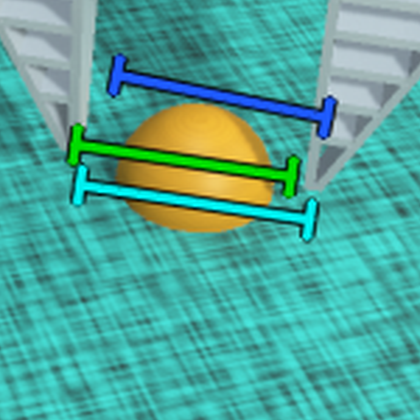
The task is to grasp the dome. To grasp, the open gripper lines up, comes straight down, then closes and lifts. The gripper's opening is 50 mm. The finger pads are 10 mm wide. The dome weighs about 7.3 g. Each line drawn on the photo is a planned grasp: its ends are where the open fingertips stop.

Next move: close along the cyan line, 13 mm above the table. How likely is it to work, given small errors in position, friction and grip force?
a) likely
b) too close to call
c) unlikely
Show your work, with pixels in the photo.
Open fingertips: (80, 185) and (309, 219)
Way in: clear.
Between the pads: nothing. They close 7 mm to the side of it.
Answer: c
